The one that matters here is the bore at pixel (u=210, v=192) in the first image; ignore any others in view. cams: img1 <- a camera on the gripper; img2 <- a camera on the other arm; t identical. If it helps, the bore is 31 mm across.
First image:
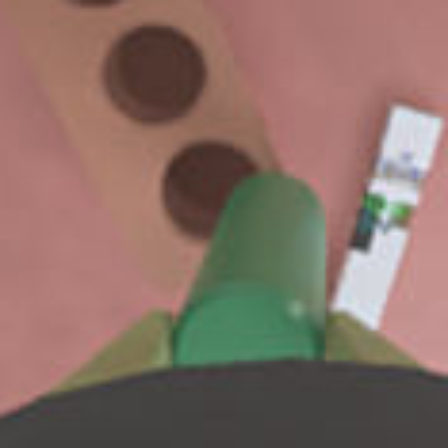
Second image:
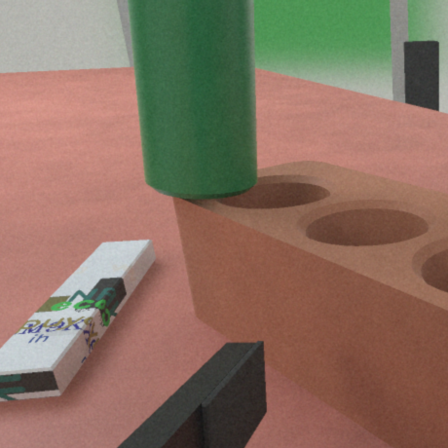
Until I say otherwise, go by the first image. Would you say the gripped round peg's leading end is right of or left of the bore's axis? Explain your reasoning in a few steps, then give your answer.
Tip at [274, 218], bore at [210, 192]
Gap along the axis ≈ 1.5 mm
Pushed straight in, it lands at [274, 217]
Its miss has a component of 63.1 px right
Scale that way ≈ 3.29 px/mm
Offset = 63.1 / 3.29 = 19.2 mm
=> right
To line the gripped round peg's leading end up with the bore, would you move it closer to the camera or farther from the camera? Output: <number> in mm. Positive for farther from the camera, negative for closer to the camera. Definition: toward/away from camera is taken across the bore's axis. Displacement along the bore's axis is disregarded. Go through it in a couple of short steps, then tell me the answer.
The first image: tip at [274, 218], bore at [210, 192]
The second image: tip at [203, 186], bore at [276, 190]
Let g be the gap along the axis, d the offset away from the first image's camera, and s the offset to the right in the first image
s ≈ 19.2 mm
In the first image it looks 5.9 mm out along the axis: 0.25 g + 0.96 d - 0.15 s = 5.9
In the second image it looks 2.8 mm out along the axis: 0.96 g + 0.27 d - 0.05 s = 2.8
Solving: g = 1.5 mm, d = 8.8 mm
=> -8.8
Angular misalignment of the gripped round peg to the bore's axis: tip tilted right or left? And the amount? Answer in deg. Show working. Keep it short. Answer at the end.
Tip at [274, 218]
50 mm back along its center line: [263, 270]
If it were straight, that would be at [283, 273]
The difference has a component of 19.8 px left
At about 4.02 px/mm, that's 19.8 / 4.02 = 4.9 mm
Its rear end leans asin(4.9 / 50) = 6° that way, so its tip points right
=> right, 6°
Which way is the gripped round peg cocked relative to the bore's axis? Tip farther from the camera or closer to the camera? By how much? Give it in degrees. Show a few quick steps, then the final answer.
Tip at [274, 218]
50 mm back along its center line: [263, 270]
If it were straight, that would be at [283, 273]
The difference has a component of 3.8 px closer to the camera
At about 3.75 px/mm, that's 3.8 / 3.75 = 1.0 mm
Its rear end leans asin(1.0 / 50) = 1° that way, so its tip points farther from the camera
=> farther, 1°
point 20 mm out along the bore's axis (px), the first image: [208, 210]
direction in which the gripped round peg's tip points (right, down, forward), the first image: [0.08, -0.38, 0.92]
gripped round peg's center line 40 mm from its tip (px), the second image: [195, 40]
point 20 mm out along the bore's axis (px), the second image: [268, 121]
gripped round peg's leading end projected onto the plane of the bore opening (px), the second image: [204, 191]
